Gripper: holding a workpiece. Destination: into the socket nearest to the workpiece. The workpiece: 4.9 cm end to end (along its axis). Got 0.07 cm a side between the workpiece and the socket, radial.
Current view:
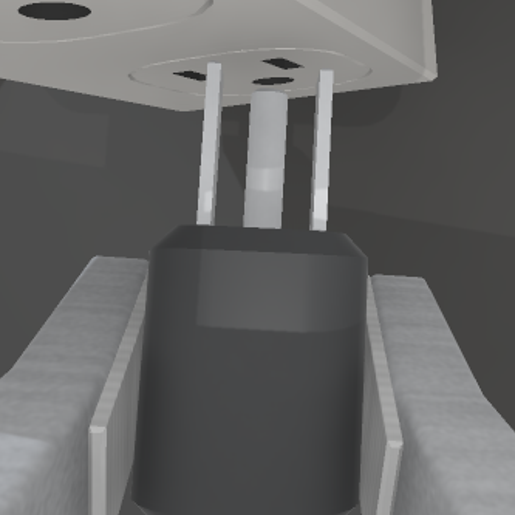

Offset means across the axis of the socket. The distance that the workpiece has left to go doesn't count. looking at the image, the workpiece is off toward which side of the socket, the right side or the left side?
the right side
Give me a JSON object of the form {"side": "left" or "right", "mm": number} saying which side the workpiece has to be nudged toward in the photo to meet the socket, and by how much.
{"side": "left", "mm": 2}
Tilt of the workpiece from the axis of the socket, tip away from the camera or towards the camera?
away
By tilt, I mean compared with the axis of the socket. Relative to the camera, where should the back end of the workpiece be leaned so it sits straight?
Away from the camera
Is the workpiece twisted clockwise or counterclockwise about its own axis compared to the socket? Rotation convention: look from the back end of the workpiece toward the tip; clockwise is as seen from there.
clockwise
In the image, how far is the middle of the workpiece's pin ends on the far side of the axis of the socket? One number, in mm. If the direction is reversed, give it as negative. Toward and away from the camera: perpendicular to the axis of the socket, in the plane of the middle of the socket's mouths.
-10
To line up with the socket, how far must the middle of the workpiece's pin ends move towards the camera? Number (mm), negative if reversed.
-10
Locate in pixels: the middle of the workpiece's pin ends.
(270, 80)
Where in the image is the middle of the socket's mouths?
(255, 75)
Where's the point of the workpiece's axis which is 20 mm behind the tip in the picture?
(261, 243)
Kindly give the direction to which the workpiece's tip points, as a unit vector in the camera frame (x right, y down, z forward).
[0.04, -0.99, 0.15]
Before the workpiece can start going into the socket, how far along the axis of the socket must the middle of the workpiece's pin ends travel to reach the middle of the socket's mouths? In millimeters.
3 mm
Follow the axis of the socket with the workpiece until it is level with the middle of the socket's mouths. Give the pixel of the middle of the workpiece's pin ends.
(269, 59)
